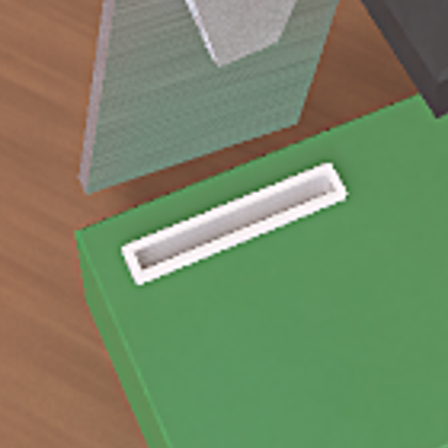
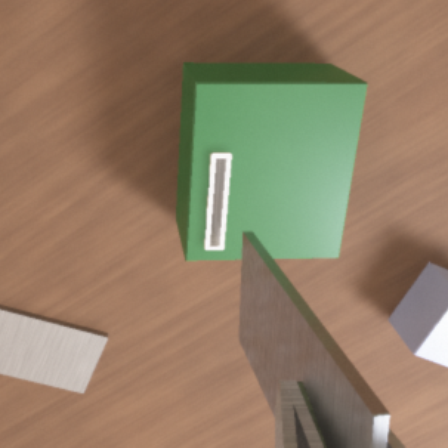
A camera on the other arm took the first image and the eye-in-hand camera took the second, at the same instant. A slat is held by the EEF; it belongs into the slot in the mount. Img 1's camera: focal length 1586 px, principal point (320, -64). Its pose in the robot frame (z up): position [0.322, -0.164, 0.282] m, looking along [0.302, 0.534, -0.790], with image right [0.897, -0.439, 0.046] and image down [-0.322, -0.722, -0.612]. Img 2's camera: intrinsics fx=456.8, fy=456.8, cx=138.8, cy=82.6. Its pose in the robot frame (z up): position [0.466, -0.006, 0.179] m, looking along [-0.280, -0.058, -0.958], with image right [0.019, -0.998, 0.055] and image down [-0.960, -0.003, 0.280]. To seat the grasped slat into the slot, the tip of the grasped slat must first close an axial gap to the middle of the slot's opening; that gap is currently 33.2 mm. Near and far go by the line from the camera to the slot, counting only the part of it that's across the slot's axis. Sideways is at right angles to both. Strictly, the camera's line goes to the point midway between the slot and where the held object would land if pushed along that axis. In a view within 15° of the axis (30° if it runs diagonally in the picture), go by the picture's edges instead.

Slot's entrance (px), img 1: (236, 220)
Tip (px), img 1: (190, 150)
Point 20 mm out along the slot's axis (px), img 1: (236, 163)
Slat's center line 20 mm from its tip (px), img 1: (207, 82)
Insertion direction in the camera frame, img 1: [-0.05, 0.61, 0.79]
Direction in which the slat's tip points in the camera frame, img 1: [-0.19, 0.60, 0.77]
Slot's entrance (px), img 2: (217, 203)
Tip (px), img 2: (245, 286)
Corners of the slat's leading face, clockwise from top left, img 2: (242, 231), (252, 230), (247, 338), (238, 339)
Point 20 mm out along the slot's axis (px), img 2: (231, 235)
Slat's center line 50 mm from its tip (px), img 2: (330, 433)
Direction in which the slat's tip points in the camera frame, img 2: [-0.11, -0.16, 0.98]
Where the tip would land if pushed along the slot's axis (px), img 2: (220, 224)
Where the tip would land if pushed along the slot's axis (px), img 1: (194, 247)

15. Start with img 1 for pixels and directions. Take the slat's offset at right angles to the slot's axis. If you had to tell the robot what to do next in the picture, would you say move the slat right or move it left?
I'd say move it right.

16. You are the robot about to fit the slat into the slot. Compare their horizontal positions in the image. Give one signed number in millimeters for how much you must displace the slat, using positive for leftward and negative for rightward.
-7.4 mm

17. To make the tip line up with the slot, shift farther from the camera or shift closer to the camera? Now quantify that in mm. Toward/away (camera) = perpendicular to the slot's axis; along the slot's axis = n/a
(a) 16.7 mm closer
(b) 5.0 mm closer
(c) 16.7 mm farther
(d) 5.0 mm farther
d

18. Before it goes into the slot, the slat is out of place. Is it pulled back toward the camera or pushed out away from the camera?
Pulled back
